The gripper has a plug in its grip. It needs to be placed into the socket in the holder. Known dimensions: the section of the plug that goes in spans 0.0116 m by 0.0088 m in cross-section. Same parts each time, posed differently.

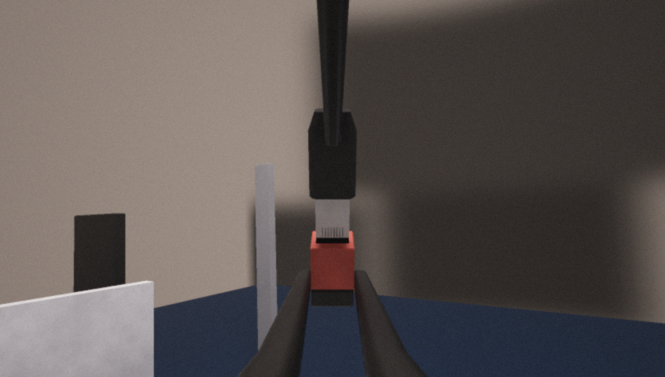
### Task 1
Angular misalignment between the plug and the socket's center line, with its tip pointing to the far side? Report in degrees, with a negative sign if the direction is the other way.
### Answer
0.0
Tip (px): (332, 234)
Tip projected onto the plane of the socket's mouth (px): (332, 239)

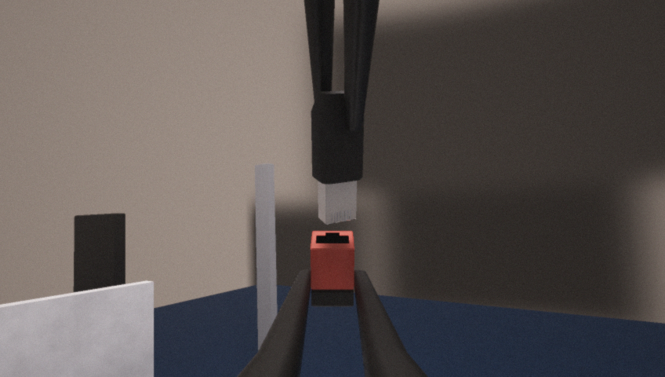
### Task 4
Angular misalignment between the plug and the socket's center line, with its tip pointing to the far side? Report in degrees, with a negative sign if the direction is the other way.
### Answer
0.0
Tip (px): (337, 218)
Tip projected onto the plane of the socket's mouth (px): (337, 238)

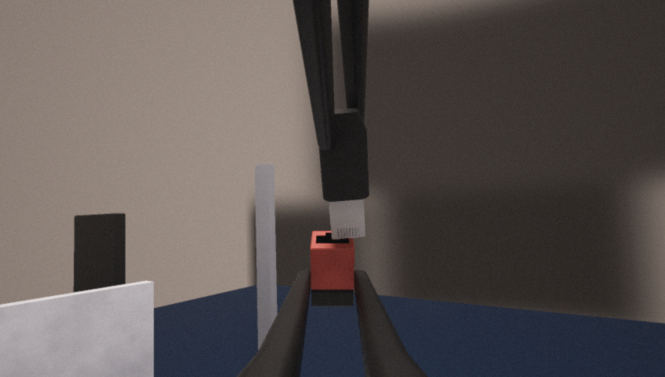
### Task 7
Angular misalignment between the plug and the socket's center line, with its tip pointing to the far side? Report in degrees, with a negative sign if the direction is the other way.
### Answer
1.5
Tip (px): (347, 234)
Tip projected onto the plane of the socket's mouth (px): (347, 239)

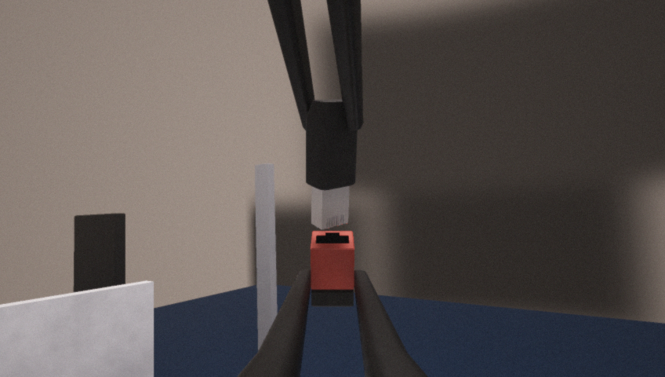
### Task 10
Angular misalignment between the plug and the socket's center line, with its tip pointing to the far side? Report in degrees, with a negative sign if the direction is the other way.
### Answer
-1.2
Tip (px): (329, 223)
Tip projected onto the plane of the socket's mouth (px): (329, 235)

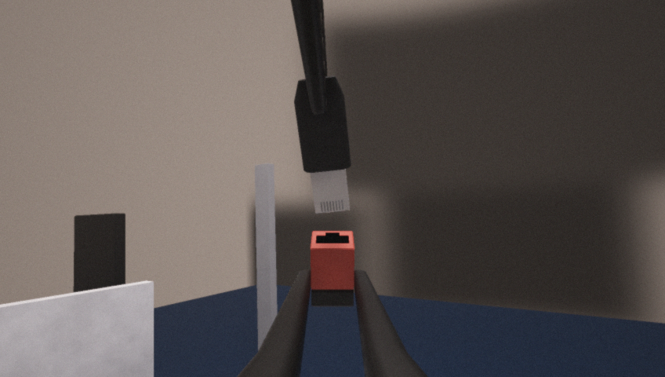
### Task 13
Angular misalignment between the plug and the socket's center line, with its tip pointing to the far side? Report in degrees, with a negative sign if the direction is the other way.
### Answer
0.0
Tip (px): (332, 208)
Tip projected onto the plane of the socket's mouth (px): (332, 241)

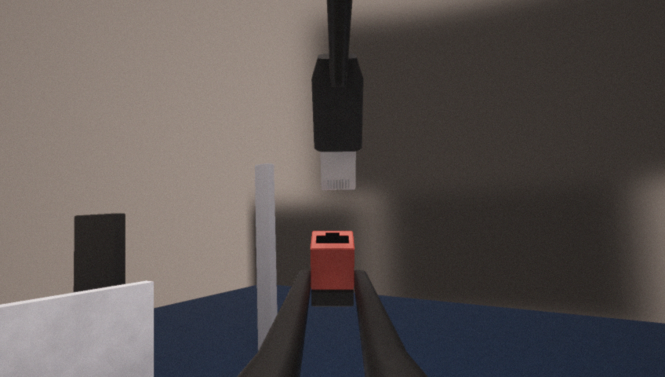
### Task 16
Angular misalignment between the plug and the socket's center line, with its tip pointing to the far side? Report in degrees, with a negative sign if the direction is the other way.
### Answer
9.3
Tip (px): (338, 185)
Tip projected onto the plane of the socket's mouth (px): (338, 235)

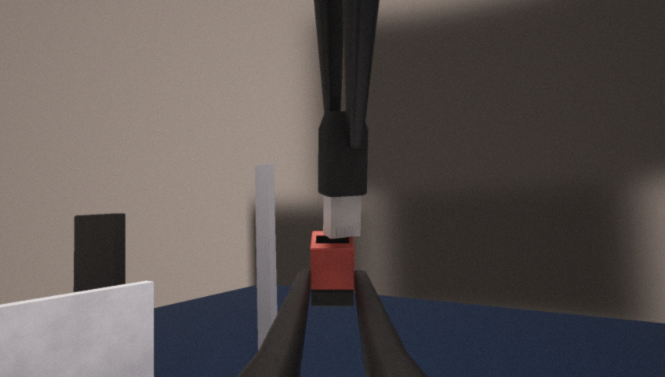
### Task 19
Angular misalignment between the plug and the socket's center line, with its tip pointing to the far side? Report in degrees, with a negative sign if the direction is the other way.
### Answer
-9.8
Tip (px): (341, 235)
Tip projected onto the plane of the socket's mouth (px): (341, 238)

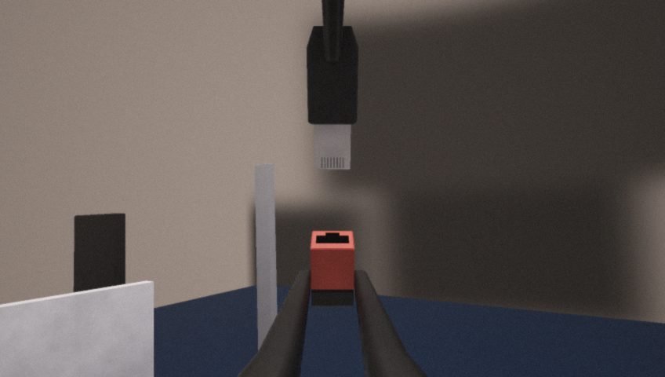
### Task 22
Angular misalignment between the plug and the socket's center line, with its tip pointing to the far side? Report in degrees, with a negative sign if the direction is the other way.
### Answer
0.0
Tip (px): (332, 166)
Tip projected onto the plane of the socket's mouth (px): (332, 239)
